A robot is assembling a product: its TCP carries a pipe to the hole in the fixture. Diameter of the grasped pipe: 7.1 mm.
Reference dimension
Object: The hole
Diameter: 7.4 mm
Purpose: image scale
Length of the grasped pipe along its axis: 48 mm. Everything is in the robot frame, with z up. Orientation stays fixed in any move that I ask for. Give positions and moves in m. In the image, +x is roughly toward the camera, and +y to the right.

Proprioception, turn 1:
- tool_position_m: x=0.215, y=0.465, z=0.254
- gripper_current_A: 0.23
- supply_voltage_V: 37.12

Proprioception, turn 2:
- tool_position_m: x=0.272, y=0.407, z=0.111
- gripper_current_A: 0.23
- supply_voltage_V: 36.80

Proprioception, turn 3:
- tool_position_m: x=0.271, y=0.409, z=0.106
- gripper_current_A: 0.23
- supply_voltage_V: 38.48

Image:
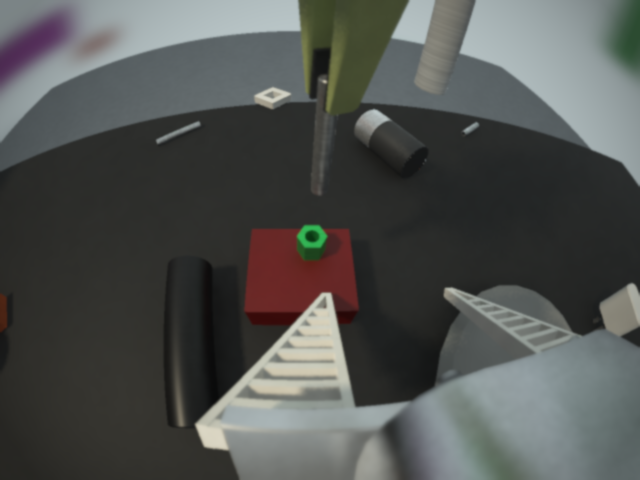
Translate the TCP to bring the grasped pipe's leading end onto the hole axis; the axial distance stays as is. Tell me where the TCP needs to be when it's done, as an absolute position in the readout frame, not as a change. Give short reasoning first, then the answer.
Now at x=0.271, y=0.409, z=0.106
Move by x=0.002, y=-0.002, z=0.000
x: 0.271 + 0.002 = 0.273
y: 0.409 - 0.002 = 0.407
z: 0.106 + 0.000 = 0.106
Final answer: x=0.273, y=0.407, z=0.106
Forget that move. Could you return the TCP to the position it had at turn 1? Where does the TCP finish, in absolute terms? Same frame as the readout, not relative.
x=0.215, y=0.465, z=0.254
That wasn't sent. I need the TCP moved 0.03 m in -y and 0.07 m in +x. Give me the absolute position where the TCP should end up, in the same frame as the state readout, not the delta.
x=0.341, y=0.379, z=0.106
